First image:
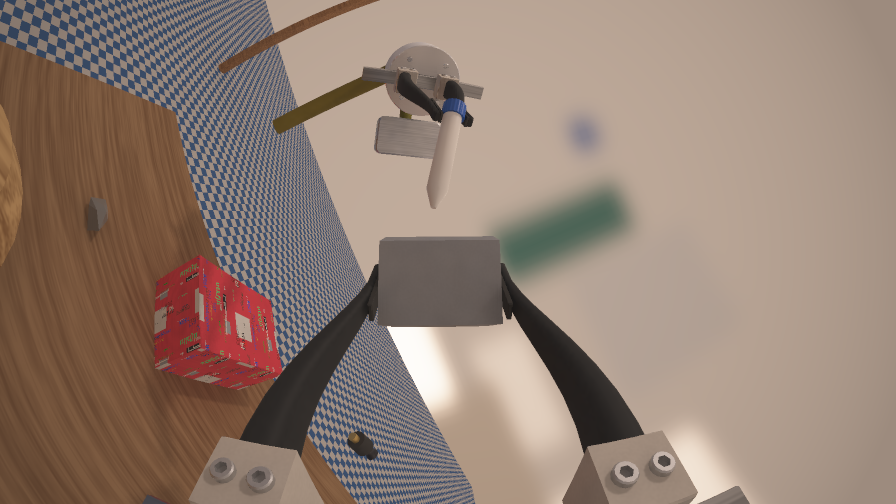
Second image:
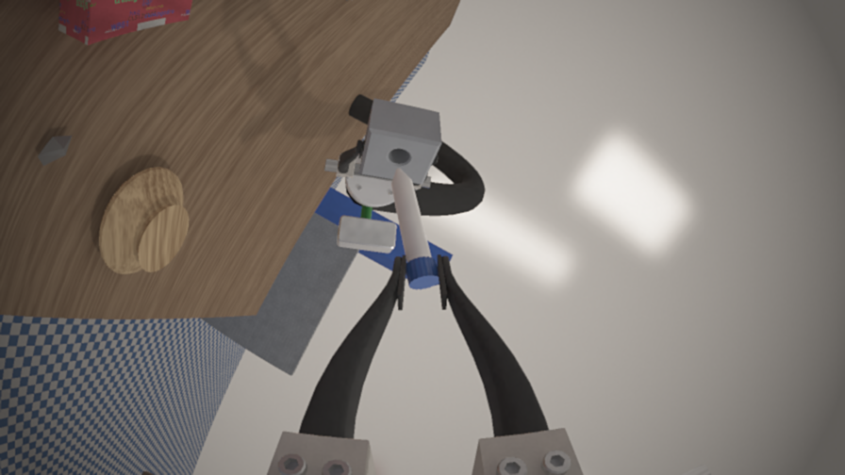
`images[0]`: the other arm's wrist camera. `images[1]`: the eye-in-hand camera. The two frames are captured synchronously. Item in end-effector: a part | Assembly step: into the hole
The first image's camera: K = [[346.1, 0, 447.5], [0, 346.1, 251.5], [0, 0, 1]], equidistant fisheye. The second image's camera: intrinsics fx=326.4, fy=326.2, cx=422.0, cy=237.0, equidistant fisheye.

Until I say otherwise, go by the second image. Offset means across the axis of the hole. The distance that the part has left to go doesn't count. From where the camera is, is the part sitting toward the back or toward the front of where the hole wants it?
front

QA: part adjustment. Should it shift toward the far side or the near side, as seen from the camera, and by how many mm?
Far side, 16 mm

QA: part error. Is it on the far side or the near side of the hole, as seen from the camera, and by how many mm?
Near side, 16 mm

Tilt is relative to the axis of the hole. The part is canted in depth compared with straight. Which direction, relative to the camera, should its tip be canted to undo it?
Toward the camera

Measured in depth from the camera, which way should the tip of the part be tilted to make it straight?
Toward the camera

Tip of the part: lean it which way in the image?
Right

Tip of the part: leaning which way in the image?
Left

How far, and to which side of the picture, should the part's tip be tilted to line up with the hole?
11° to the right
